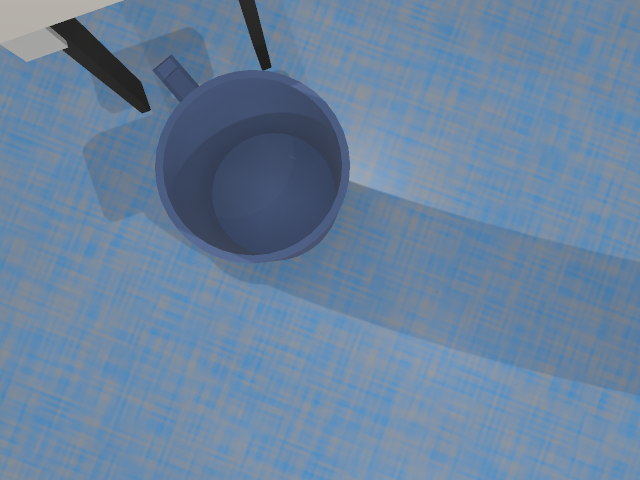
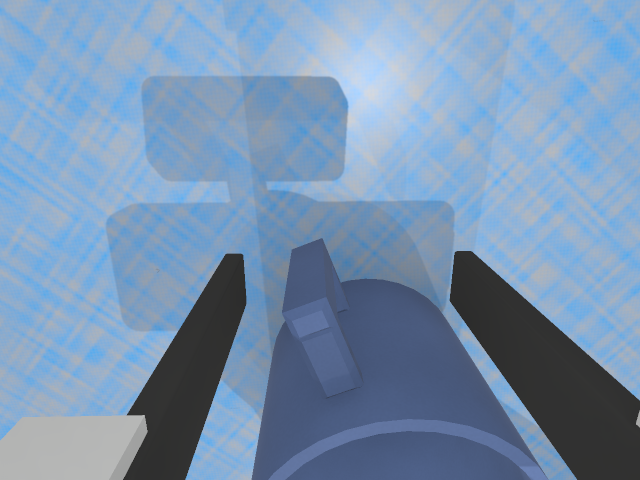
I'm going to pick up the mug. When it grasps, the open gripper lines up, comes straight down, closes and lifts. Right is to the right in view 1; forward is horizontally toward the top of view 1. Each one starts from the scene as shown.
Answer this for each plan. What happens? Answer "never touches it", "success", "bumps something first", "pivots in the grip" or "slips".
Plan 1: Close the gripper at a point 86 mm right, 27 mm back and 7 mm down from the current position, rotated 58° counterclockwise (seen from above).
bumps something first
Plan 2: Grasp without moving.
success
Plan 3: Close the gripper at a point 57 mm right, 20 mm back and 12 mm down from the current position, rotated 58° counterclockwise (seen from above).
success
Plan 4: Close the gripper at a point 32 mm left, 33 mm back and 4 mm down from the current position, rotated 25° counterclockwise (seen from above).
bumps something first
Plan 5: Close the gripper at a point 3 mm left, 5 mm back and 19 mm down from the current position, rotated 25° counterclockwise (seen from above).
success
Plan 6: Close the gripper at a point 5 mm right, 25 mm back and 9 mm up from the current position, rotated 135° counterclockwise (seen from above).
success
